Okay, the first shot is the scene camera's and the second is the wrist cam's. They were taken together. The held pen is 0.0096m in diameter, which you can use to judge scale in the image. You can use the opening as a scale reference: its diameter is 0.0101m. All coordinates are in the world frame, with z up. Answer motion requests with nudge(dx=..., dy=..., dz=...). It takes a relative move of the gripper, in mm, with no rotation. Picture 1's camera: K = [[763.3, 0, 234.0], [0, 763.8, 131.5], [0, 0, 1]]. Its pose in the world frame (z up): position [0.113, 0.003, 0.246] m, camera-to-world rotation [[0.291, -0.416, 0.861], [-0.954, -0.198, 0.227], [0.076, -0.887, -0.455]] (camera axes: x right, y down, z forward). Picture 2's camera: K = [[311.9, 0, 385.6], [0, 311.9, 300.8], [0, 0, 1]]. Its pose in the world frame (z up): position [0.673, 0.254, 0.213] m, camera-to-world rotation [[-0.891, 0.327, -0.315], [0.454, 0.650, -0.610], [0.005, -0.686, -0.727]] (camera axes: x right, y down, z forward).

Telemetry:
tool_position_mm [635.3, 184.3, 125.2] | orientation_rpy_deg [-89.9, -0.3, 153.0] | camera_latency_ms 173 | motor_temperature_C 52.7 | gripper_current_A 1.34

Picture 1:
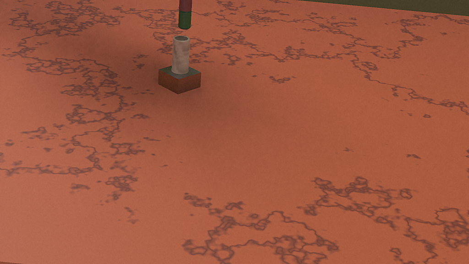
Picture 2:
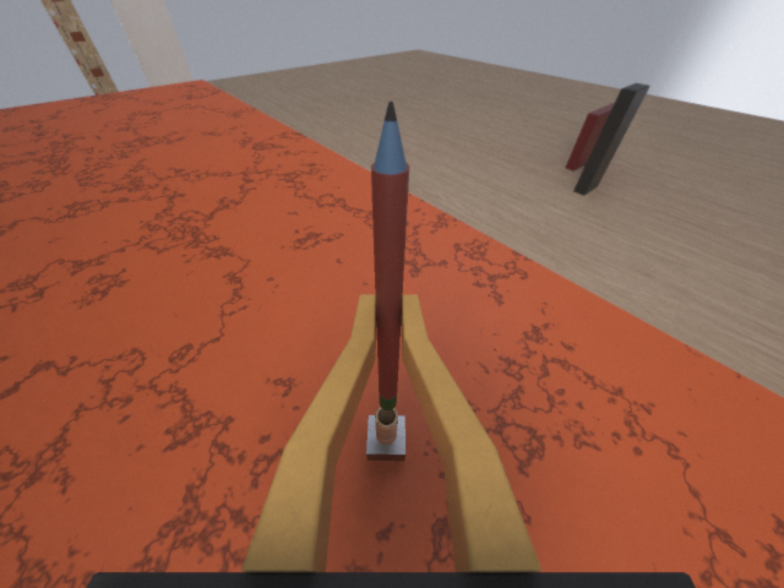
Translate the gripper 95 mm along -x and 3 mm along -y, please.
nudge(dx=-95.0, dy=-3.0, dz=0.0)
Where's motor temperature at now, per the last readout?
52.7 C
